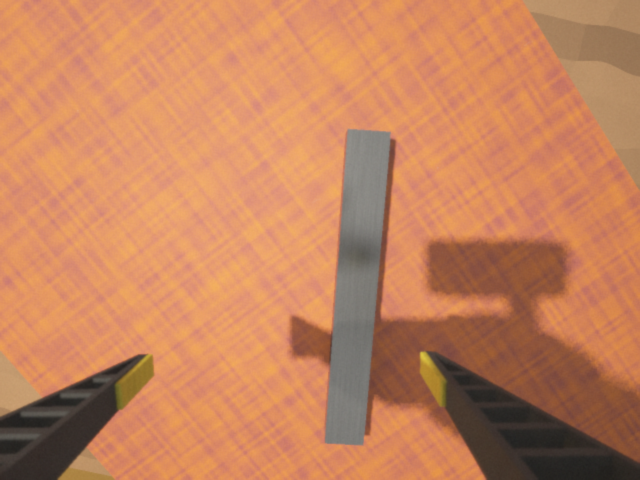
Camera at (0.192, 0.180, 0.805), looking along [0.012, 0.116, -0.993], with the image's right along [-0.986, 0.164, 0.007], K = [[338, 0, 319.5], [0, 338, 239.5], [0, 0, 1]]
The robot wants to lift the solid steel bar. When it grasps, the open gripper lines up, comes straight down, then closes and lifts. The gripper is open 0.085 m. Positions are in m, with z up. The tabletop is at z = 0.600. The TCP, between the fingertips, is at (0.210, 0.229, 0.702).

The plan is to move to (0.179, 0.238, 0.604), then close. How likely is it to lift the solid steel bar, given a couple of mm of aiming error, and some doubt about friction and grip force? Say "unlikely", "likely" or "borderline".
likely

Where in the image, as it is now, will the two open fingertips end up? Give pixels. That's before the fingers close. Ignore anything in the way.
(284, 293) and (423, 291)

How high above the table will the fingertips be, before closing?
0.004 m
